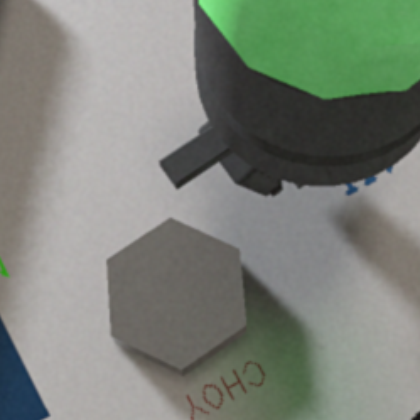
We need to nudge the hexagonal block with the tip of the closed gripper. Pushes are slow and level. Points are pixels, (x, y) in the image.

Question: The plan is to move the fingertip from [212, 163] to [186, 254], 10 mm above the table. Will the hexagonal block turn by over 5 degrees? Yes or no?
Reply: No
